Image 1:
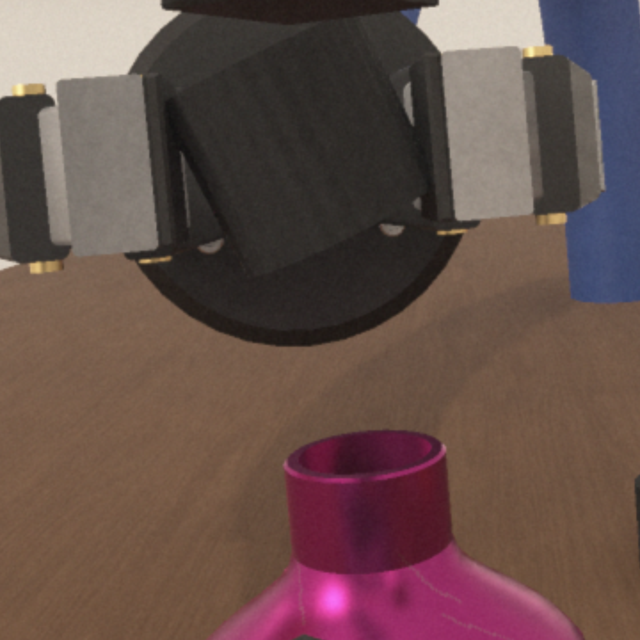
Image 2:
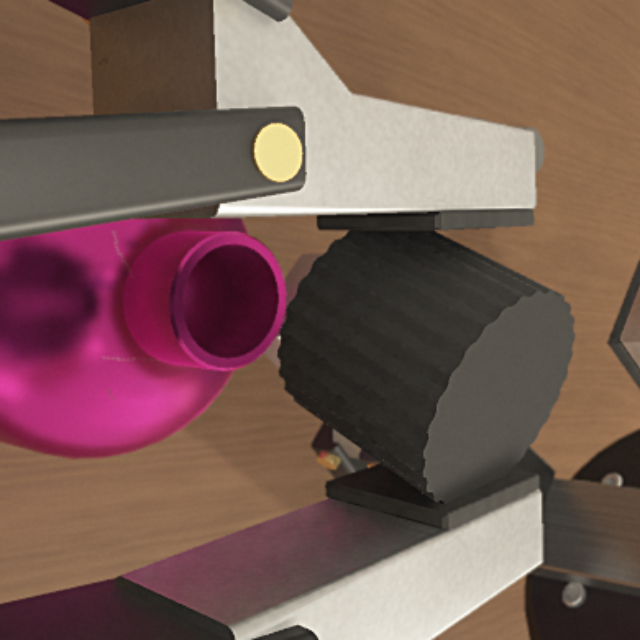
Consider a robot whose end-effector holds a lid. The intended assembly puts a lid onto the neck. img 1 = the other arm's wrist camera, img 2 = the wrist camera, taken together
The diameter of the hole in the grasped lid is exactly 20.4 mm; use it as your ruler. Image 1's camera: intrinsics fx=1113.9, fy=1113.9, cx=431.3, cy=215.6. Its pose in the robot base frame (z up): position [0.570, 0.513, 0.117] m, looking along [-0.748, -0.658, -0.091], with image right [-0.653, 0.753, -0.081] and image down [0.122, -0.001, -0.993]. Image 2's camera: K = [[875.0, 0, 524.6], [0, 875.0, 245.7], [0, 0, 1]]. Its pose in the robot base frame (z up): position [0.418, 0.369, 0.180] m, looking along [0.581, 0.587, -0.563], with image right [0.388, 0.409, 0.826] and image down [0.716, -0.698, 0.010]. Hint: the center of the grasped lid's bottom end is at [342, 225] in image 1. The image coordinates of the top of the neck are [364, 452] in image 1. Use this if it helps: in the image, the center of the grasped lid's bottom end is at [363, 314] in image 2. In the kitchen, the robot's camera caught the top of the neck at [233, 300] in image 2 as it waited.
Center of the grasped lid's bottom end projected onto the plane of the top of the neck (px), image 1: [362, 447]
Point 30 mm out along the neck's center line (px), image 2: [392, 312]
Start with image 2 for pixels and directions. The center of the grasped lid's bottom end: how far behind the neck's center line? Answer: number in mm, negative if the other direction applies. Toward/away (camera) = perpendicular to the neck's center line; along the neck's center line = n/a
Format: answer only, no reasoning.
-2
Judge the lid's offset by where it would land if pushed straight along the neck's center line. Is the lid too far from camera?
No
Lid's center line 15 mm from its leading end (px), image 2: [456, 370]
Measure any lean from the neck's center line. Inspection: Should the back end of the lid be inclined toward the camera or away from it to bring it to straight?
The back end should be inclined 5° toward the camera.
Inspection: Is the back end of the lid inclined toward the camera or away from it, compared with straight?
The back end is inclined 5° away from the camera.
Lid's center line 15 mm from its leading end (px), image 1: [285, 112]
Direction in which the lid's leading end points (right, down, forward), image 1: [0.44, 0.89, 0.15]
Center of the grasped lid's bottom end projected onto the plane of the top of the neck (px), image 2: [220, 303]
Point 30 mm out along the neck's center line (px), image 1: [342, 204]
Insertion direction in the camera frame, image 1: [0.08, 0.99, 0.09]
